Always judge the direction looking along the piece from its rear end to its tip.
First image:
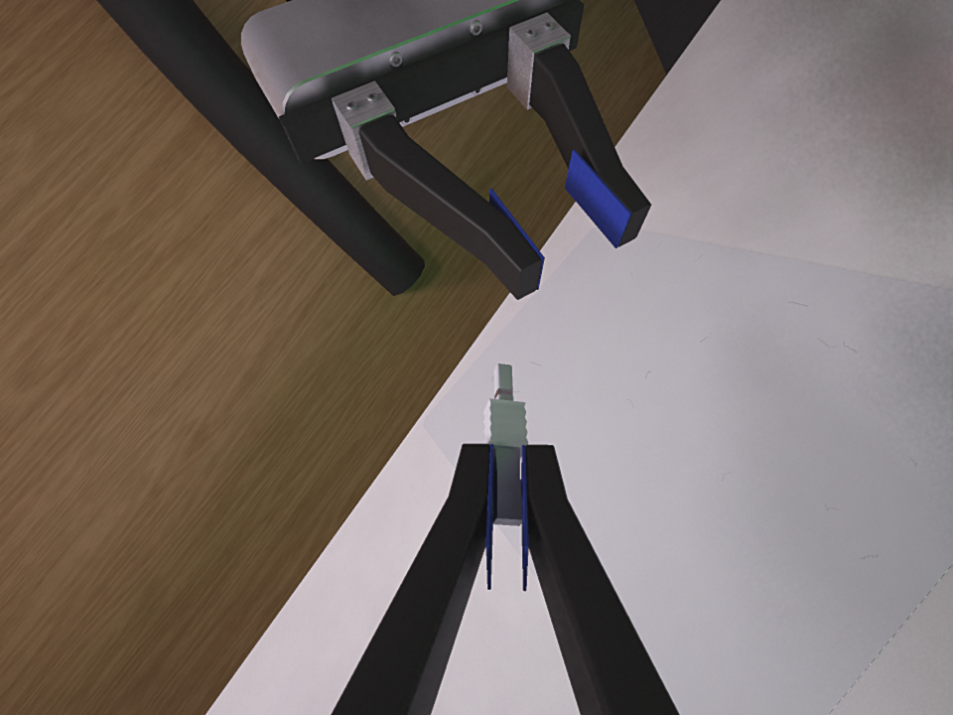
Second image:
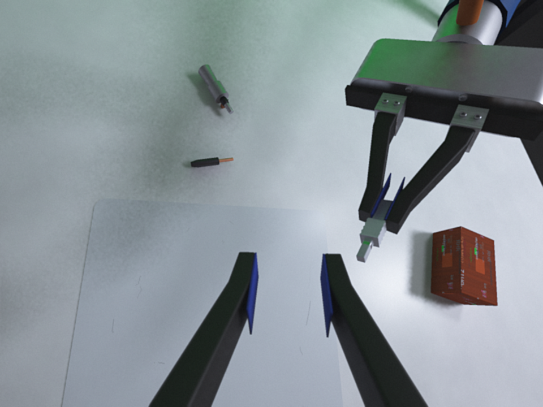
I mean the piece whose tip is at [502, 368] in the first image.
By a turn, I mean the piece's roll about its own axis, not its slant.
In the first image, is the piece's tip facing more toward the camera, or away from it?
away
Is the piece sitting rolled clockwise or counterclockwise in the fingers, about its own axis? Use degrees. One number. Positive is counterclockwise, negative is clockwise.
-14
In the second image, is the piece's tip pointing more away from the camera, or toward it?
toward
